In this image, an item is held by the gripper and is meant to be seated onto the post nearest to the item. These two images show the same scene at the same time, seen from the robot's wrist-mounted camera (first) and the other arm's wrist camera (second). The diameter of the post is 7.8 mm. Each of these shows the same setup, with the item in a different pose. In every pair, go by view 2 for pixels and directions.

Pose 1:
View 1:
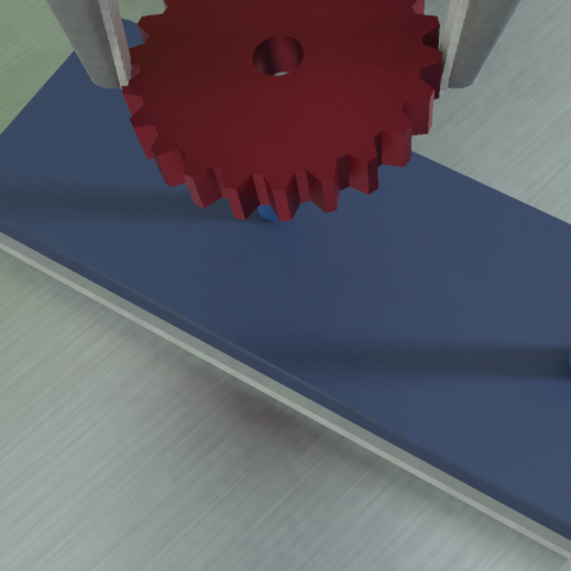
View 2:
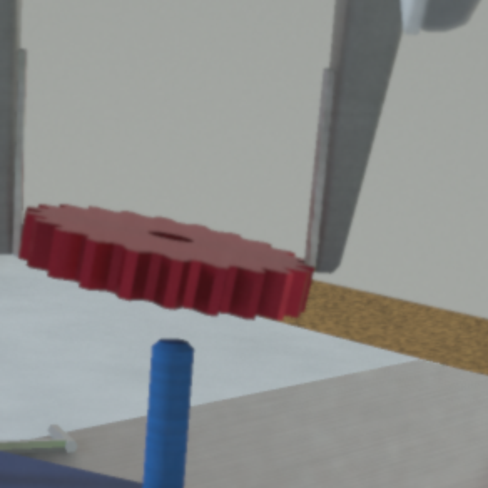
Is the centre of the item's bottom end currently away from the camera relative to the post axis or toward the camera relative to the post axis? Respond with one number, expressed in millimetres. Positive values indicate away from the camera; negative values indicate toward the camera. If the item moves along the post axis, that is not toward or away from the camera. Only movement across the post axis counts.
9
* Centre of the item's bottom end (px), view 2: [161, 281]
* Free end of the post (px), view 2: [173, 341]
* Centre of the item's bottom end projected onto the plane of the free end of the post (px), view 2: [158, 330]

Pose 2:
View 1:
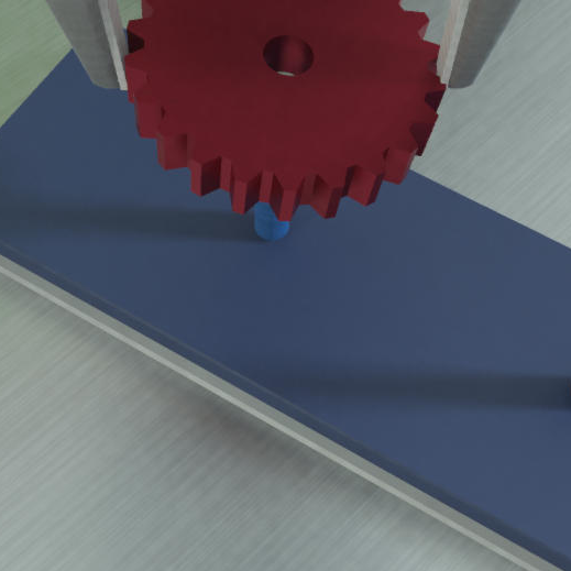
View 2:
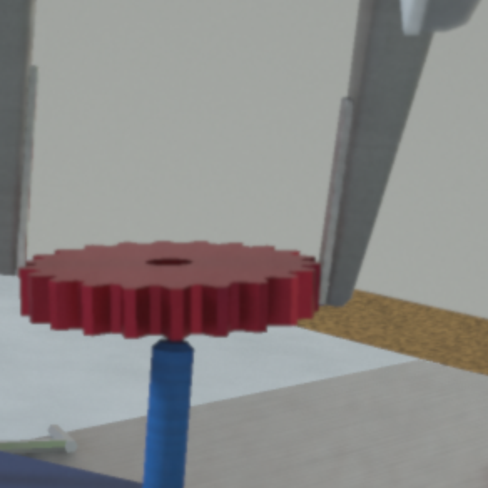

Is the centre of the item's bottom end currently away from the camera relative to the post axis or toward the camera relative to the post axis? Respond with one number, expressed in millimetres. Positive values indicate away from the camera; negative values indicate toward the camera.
1
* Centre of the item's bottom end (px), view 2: [169, 308]
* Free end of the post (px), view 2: [173, 341]
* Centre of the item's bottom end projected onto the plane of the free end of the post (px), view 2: [167, 339]
